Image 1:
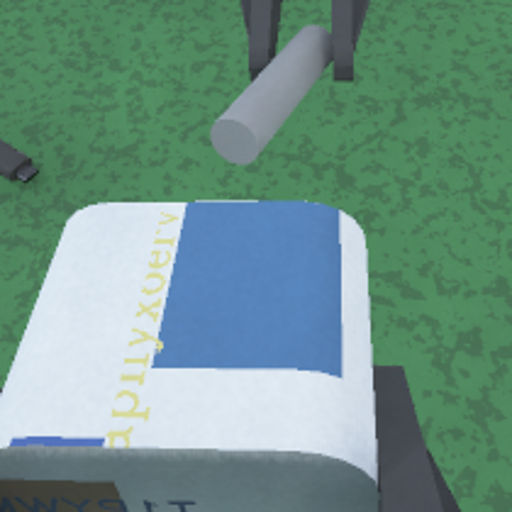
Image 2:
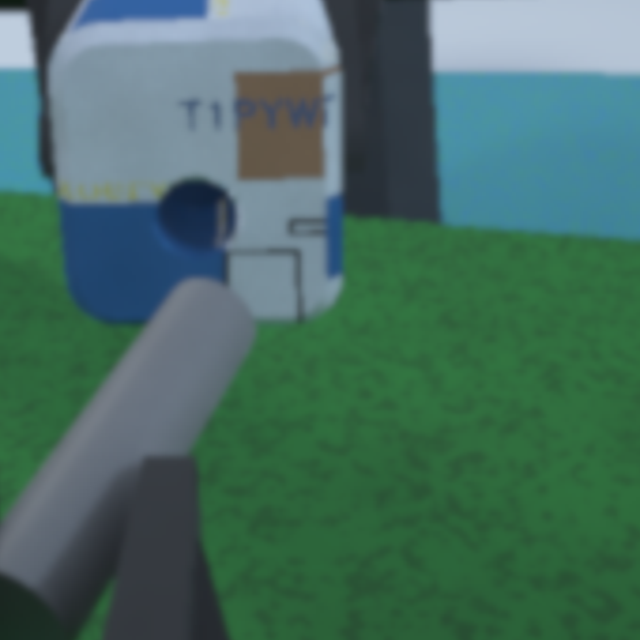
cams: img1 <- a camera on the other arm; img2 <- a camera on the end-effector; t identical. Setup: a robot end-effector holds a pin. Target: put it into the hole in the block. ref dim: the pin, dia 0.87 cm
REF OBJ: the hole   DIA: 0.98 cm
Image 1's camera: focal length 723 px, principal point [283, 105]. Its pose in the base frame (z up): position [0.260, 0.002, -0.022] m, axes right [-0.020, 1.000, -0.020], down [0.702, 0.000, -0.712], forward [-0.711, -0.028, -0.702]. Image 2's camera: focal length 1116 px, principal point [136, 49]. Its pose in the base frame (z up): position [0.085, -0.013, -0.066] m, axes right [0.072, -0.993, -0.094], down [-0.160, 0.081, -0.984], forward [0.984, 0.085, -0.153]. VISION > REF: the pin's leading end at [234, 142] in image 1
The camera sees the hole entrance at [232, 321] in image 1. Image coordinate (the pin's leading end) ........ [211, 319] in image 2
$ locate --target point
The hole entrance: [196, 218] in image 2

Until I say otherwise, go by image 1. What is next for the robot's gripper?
Swing the pin's rear end 22° left, pivoting on its tip. Move the pin 3 mm right and 3 mm away from the camera. Then guide it straight in.
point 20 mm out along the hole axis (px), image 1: [246, 207]
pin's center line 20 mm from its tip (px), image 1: [284, 82]
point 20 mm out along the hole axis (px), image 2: [189, 299]
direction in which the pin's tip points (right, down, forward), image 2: [0.43, -0.36, 0.83]
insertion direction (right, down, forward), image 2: [0.09, -0.27, 0.96]
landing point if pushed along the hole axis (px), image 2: [217, 188]
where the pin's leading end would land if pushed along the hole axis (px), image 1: [208, 303]
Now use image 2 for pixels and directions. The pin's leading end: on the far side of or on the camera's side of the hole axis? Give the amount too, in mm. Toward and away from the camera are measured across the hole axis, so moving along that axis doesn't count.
4 mm to the camera's side
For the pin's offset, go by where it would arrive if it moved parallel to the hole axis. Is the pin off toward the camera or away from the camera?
toward the camera
